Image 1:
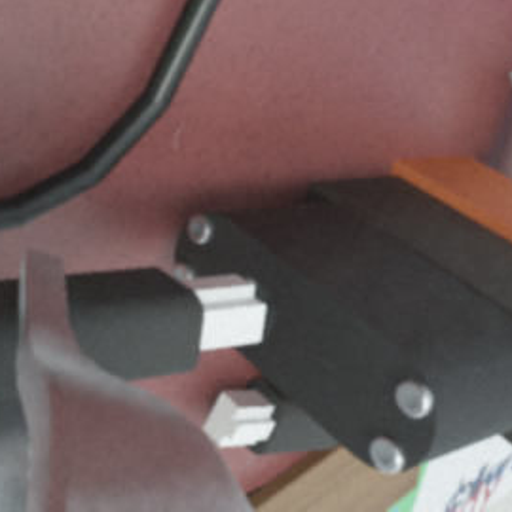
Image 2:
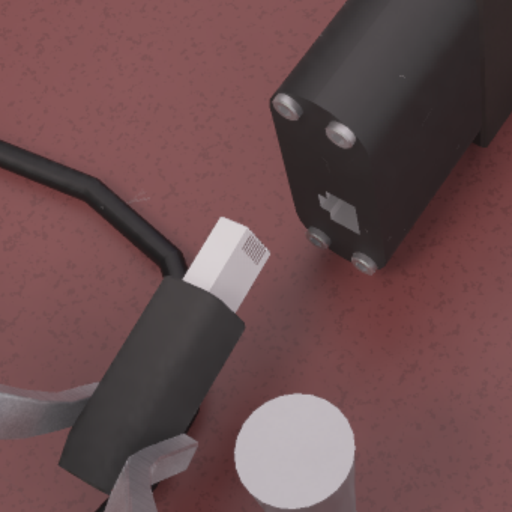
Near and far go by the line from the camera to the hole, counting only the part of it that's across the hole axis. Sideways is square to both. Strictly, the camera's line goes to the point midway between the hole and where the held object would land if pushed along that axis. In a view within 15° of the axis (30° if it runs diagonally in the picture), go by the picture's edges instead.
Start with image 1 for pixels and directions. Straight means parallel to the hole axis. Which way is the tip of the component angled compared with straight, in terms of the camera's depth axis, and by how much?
Toward the camera, 8°
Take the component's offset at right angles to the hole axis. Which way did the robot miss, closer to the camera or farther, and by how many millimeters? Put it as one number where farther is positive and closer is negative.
-14.2 mm
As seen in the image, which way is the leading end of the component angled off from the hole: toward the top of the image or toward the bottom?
bottom
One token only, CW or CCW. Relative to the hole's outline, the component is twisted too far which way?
CCW
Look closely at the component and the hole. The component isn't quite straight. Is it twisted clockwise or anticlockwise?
anticlockwise
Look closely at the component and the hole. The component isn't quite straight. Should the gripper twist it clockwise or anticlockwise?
clockwise
